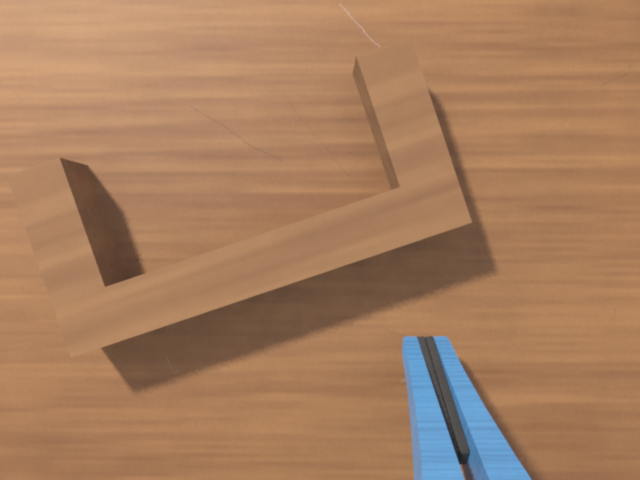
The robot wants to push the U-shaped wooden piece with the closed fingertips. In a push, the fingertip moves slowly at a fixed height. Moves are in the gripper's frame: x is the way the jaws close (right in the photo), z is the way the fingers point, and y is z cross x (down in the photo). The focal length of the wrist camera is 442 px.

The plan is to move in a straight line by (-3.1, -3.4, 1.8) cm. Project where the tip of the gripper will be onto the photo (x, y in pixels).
(309, 201)

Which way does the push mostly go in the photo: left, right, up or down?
up

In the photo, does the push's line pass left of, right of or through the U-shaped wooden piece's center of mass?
Right of it

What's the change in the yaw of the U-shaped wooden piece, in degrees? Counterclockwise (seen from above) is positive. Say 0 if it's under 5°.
14

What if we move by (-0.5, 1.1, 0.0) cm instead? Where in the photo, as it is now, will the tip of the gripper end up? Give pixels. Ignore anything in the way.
(402, 369)

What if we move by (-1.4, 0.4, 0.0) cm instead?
(374, 353)

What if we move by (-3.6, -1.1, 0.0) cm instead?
(290, 313)
